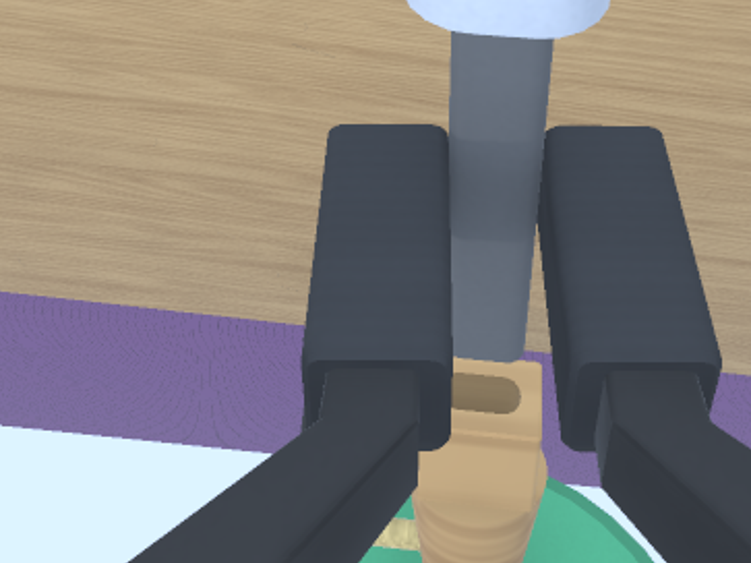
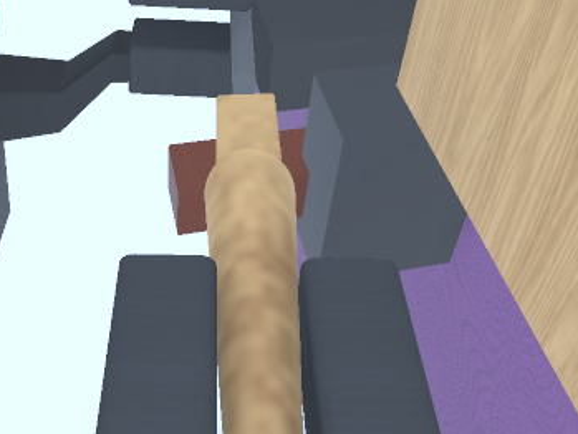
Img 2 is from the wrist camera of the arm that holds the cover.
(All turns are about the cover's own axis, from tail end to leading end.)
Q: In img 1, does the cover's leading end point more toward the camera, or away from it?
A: toward
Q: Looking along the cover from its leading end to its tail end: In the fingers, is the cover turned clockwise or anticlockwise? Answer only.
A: clockwise
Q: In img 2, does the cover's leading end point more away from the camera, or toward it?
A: away
